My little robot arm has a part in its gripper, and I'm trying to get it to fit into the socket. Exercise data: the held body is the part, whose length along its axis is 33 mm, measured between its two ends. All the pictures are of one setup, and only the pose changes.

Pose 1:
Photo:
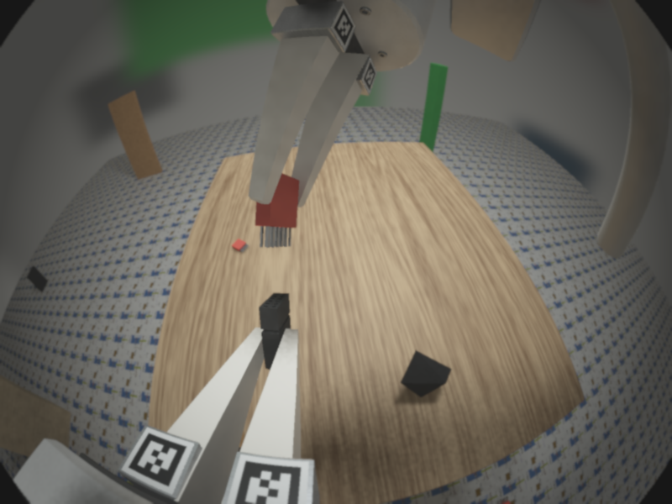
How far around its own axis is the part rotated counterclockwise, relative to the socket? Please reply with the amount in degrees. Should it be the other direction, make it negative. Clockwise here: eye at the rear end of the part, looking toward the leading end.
-18.4
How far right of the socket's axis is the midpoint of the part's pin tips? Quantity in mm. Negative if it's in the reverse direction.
1
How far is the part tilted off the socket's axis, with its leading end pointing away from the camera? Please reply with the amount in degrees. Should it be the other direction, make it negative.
-2.2
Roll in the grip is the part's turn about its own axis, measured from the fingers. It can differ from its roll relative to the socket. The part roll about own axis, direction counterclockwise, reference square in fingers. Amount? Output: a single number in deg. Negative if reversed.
0.0
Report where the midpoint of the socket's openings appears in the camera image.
(275, 299)
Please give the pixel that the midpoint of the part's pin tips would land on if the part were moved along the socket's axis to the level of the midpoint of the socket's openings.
(278, 296)
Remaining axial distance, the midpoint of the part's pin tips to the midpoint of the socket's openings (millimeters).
23 mm

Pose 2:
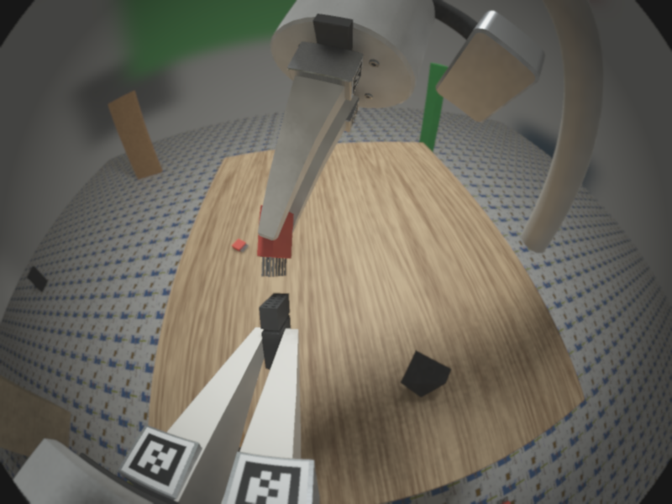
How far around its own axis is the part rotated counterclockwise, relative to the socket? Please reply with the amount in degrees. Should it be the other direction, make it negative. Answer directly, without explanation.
-9.8
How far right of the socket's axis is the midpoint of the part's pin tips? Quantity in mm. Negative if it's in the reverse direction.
0
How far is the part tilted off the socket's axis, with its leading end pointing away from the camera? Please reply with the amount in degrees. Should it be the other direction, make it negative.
-9.0
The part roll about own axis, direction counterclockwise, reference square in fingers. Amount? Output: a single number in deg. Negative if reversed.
-9.9
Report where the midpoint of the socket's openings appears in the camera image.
(275, 299)
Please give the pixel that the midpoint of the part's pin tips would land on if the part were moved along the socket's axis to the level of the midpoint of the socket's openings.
(275, 293)
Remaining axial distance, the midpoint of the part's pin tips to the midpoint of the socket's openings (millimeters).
9 mm

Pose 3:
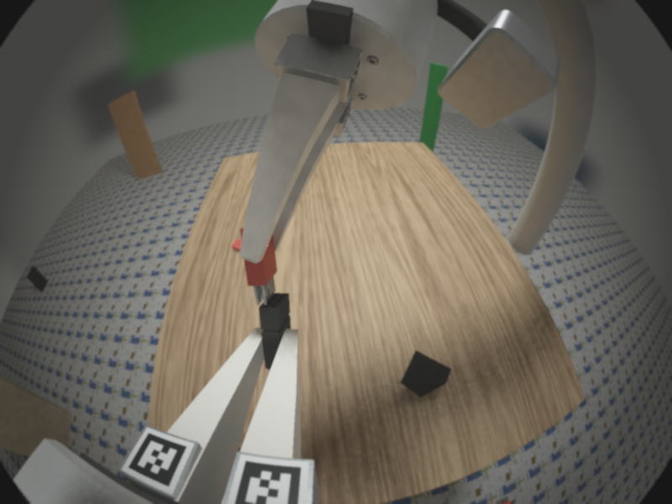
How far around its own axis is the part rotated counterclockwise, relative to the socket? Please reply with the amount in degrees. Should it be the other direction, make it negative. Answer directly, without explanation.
4.1
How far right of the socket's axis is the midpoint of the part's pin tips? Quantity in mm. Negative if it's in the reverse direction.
-4
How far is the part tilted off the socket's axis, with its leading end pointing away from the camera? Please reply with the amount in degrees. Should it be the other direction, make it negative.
1.6
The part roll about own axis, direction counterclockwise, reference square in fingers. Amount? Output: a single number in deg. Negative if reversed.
-0.1
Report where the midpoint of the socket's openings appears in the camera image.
(275, 299)
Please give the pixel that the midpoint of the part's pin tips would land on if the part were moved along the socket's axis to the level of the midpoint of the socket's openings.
(266, 299)
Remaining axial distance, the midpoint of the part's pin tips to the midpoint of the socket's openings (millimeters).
1 mm

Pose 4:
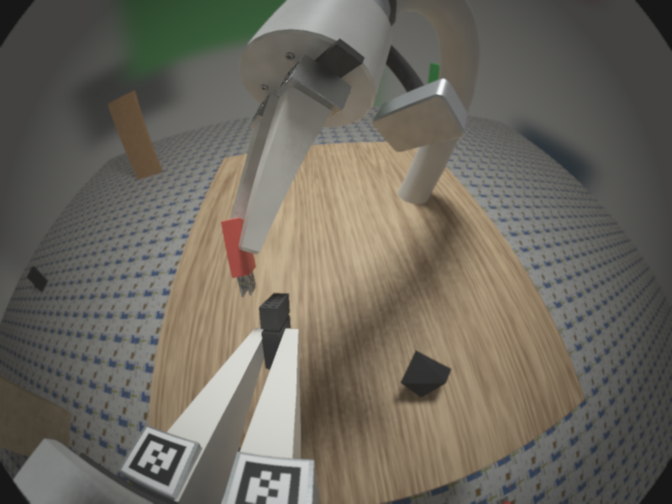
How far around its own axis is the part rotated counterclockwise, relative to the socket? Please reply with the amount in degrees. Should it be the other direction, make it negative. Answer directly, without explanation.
14.7
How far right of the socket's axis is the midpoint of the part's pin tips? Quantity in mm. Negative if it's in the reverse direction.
-11
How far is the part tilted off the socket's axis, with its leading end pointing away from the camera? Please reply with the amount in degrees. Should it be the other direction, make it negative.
-3.7
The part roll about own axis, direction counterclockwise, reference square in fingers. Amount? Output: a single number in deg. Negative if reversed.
-23.5
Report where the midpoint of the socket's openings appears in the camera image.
(275, 299)
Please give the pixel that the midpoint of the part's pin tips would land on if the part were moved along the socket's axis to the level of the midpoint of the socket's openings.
(250, 298)
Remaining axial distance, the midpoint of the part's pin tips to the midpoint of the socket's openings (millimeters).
3 mm

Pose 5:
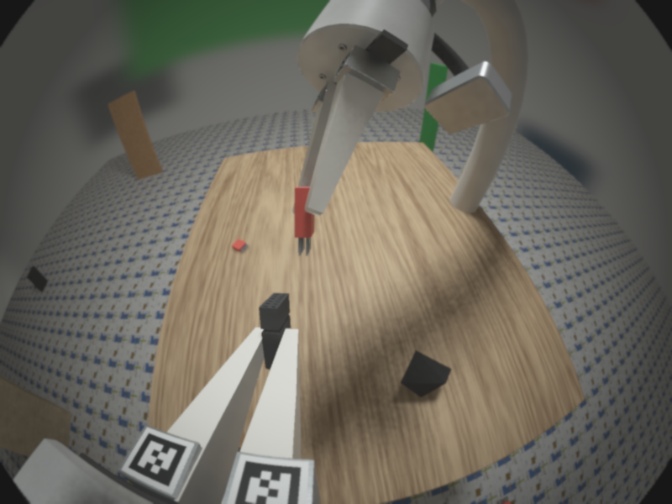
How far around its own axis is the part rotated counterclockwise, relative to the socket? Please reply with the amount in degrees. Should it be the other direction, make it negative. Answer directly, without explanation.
3.5
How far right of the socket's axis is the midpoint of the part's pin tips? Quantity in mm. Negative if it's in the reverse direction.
15
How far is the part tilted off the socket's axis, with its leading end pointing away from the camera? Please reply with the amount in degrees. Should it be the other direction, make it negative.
4.1
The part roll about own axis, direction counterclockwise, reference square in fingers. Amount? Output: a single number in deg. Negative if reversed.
-20.5
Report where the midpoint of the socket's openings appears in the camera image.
(275, 299)
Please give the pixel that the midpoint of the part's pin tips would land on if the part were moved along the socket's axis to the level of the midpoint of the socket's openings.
(305, 287)
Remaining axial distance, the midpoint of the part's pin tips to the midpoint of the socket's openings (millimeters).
19 mm

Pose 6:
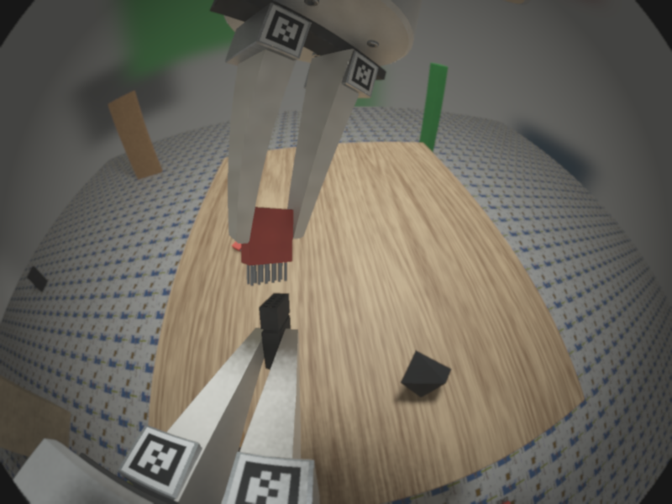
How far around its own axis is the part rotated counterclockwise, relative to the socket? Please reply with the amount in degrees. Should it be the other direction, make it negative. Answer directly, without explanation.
-40.4
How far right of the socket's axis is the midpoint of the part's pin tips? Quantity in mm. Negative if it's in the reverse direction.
-3
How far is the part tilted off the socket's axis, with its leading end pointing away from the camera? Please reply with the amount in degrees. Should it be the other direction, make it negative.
-0.8
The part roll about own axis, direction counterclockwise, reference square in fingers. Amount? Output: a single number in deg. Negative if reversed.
0.0
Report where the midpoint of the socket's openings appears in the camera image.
(275, 299)
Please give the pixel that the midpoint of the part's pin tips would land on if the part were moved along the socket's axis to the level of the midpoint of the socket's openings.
(268, 299)
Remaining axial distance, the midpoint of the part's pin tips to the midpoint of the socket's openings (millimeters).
8 mm
